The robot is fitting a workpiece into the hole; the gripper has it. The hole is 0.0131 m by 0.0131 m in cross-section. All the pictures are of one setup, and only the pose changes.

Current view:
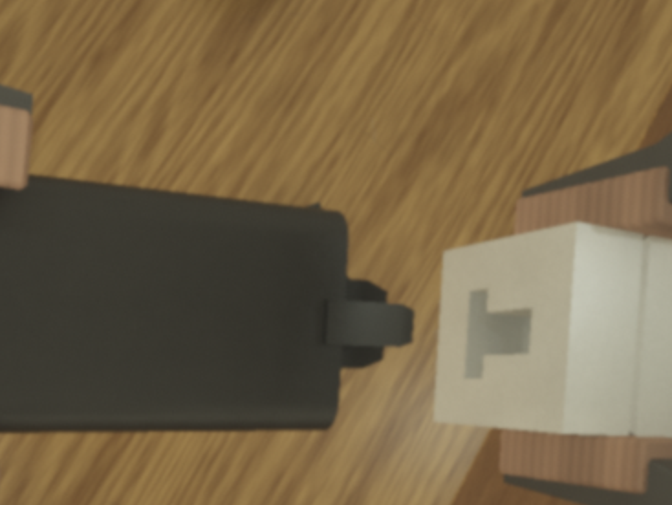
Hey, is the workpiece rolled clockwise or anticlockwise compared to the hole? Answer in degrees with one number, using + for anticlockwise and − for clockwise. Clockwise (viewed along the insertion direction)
-4
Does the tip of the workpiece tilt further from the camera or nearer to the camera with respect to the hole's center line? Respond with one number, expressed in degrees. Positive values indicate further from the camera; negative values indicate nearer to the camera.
-1
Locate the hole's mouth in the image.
[497, 333]

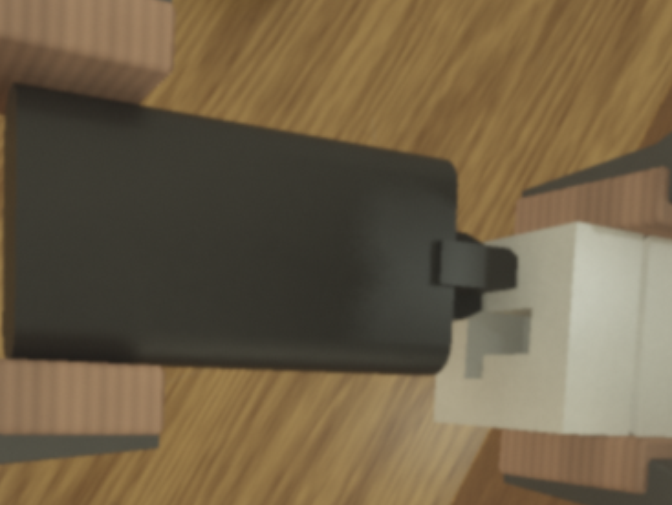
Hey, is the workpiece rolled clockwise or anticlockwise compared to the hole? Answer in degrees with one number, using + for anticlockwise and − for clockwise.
0
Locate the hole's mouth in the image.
[497, 333]
